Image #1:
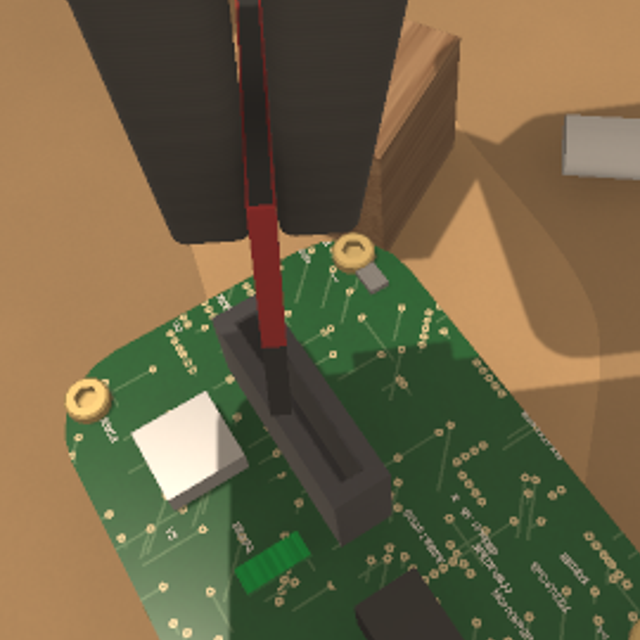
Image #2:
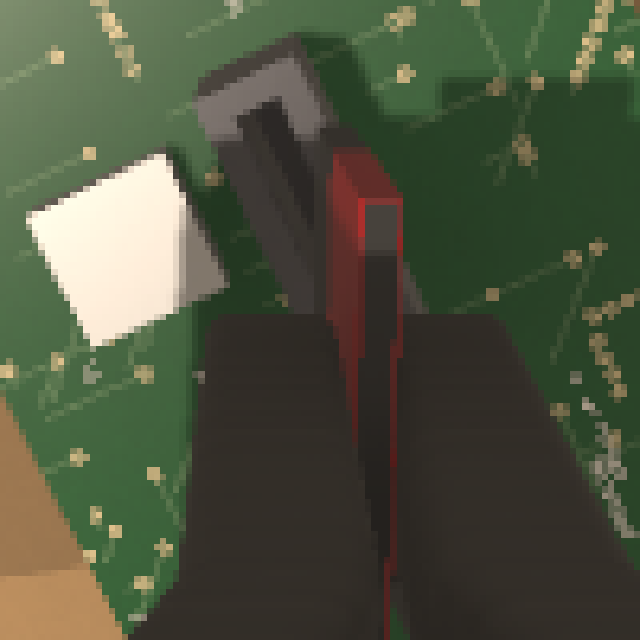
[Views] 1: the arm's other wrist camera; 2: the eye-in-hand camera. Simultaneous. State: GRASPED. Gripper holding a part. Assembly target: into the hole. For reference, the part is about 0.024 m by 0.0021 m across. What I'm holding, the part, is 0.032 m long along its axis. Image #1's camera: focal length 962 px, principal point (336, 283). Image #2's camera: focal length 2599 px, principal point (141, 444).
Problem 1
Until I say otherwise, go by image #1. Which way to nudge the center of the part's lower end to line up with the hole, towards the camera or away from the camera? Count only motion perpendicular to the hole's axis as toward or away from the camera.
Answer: Towards
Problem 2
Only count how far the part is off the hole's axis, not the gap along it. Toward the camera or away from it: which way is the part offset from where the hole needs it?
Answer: Away
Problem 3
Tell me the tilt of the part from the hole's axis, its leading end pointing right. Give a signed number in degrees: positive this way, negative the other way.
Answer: -4
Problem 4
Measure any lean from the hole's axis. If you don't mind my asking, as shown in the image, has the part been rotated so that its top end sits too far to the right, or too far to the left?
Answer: Its top end sits 4° too far to the right.
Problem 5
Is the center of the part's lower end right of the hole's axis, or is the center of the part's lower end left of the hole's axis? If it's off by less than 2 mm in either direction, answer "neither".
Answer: neither
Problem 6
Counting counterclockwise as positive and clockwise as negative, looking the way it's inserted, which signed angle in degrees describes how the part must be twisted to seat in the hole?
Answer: 26°
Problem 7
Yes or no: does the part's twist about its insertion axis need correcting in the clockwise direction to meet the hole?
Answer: No
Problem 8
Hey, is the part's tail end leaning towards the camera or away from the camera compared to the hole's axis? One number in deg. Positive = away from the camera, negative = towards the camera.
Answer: 1
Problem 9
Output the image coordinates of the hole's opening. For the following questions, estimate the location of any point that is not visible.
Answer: (296, 392)
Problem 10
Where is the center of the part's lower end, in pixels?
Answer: (274, 312)
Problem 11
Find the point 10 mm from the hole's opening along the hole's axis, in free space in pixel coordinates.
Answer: (286, 352)
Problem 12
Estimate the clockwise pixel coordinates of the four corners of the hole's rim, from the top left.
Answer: (236, 323), (255, 312), (361, 468), (341, 481)
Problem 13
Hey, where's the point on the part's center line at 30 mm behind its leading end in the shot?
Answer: (255, 104)
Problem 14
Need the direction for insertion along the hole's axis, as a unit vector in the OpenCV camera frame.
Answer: [0.06, 0.53, 0.85]
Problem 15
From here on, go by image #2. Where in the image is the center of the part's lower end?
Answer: (328, 320)
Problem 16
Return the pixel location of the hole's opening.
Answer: (335, 274)
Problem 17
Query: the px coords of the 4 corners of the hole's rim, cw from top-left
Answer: (239, 119), (276, 102), (429, 425), (393, 441)
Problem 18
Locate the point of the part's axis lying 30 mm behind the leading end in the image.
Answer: (371, 431)
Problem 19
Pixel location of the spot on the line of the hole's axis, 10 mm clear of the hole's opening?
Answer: (335, 306)
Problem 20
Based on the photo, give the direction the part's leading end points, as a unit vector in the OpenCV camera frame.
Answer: [0.00, -0.23, 0.97]
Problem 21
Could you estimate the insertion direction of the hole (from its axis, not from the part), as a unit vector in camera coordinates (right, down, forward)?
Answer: [0.07, -0.26, 0.96]
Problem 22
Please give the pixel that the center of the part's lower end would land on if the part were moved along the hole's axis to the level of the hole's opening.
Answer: (329, 263)
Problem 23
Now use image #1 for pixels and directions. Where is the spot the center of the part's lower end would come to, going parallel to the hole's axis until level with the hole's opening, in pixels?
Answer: (291, 387)
